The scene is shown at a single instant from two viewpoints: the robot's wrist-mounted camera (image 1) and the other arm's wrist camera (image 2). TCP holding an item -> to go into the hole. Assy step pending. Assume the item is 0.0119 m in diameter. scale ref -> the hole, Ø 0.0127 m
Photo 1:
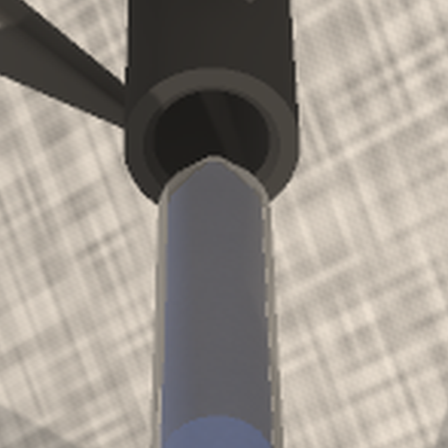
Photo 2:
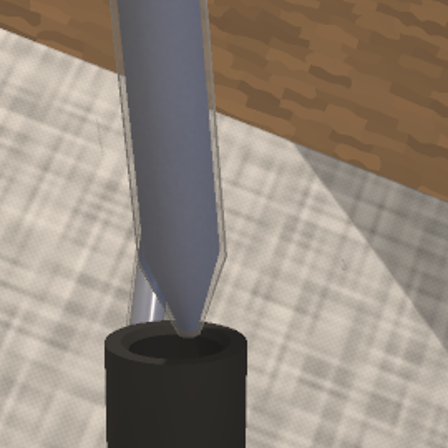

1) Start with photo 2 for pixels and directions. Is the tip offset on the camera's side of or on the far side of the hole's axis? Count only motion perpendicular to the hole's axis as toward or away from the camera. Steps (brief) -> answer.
Photo 2: tip at (189, 333), hole at (175, 341)
Photo 1: tip at (213, 168), hole at (211, 146)
Let g be the gap along the axis, d the offset away from photo 2's camera, and s the offset to the right in photo 2
s ≈ 1.8 mm
In photo 2 it looks 1.0 mm out along the axis: 0.95 g + 0.31 d = 1.0
In photo 1 it looks 0.2 mm across the axis (right is positive): 0.79 d - 0.61 s = 0.2
Solving: g = 0.5 mm, d = 1.6 mm
Answer: far side

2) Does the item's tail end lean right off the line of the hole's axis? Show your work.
Tip at (189, 333)
30 mm back along its center line: (168, 114)
If it were straight, that would be at (189, 110)
The difference has a component of 20.4 px left
At about 7.85 px/mm, that's 20.4 / 7.85 = 2.6 mm
Its tail end leans asin(2.6 / 30) = 5° that way, so its tip points right
Answer: no

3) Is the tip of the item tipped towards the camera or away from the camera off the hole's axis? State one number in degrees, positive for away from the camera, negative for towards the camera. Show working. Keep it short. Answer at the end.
Tip at (189, 333)
30 mm back along its center line: (168, 114)
If it were straight, that would be at (189, 110)
The difference has a component of 2.4 px towards the camera
At about 1.14 px/mm, that's 2.4 / 1.14 = 2.1 mm
Its tail end leans asin(2.1 / 30) = 4° that way, so its tip points away from the camera
Answer: 4

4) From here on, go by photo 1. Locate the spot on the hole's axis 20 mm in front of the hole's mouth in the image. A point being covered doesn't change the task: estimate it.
(213, 250)

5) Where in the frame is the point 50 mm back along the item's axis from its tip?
(216, 407)

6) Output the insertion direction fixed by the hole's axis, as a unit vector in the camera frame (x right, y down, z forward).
[-0.03, -0.65, 0.76]

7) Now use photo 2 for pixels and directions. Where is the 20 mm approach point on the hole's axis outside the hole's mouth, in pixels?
(175, 194)

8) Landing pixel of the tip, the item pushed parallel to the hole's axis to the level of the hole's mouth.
(189, 337)

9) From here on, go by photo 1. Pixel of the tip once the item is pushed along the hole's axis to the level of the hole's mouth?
(213, 166)
